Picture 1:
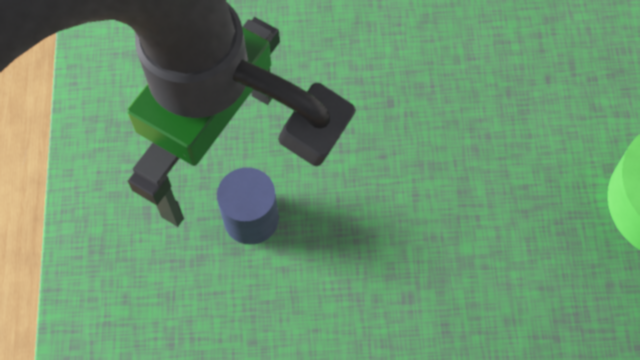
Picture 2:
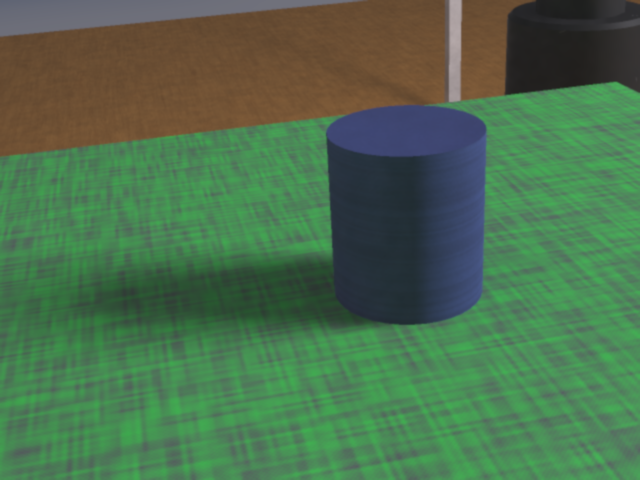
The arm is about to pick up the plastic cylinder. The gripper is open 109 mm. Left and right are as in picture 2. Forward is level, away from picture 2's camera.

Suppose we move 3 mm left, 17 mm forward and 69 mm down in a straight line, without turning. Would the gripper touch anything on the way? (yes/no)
no
